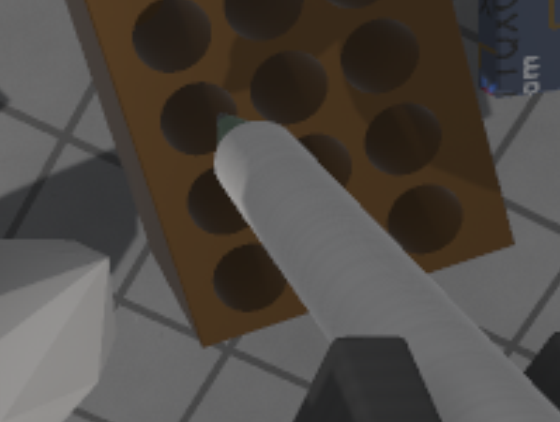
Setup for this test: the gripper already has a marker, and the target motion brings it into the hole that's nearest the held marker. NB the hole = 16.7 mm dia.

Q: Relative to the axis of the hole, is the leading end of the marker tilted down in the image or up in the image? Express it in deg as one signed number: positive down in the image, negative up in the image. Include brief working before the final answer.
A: Leading end at [220, 116]
50 mm back along its center line: [311, 227]
If it were straight, that would be at [325, 231]
The difference has a component of 3.9 px up in the image
At about 5.89 px/mm, that's 3.9 / 5.89 = 0.7 mm
Its rear end leans asin(0.7 / 50) = 1° that way, so its leading end points down in the image
Answer: 1
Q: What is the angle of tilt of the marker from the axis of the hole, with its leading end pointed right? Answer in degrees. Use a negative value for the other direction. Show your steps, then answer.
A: Leading end at [220, 116]
50 mm back along its center line: [311, 227]
If it were straight, that would be at [325, 231]
The difference has a component of 14.2 px left
At about 6.34 px/mm, that's 14.2 / 6.34 = 2.2 mm
Its rear end leans asin(2.2 / 50) = 3° that way, so its leading end points right
Answer: 3
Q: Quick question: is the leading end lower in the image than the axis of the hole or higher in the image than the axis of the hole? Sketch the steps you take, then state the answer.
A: Leading end at [220, 116], hole at [199, 119]
Gap along the axis ≈ 8.0 mm
Pushed straight in, it lands at [208, 103]
Its miss has a component of 16.0 px up in the image
Scale that way ≈ 4.43 px/mm
Offset = 16.0 / 4.43 = 3.6 mm
Answer: higher
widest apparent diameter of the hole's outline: 79 px
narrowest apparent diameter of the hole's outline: 72 px
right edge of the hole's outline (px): [237, 118]
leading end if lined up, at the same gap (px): [211, 133]
